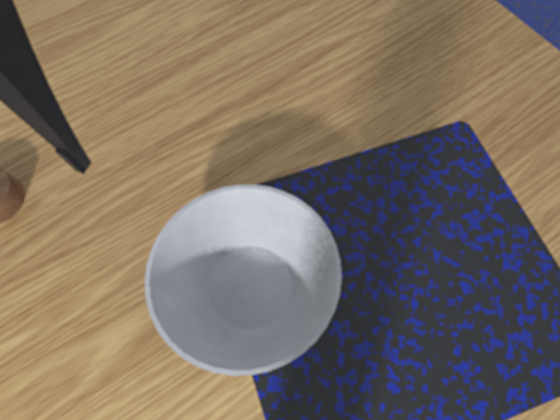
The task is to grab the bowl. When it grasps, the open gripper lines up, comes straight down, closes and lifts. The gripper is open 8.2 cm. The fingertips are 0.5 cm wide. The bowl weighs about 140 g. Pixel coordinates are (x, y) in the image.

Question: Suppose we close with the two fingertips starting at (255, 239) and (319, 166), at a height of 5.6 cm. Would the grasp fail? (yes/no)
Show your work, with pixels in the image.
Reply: Way in: clear.
Between the pads: nothing. They close 0.2 cm short of it.
Answer: yes
